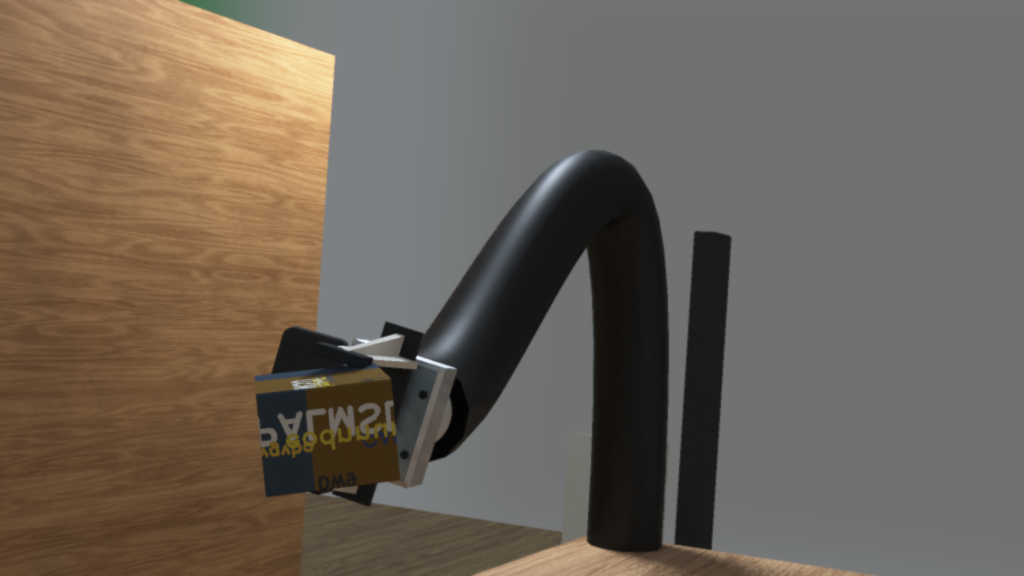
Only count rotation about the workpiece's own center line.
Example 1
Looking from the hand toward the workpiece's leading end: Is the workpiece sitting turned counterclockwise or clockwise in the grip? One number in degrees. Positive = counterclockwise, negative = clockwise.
-23
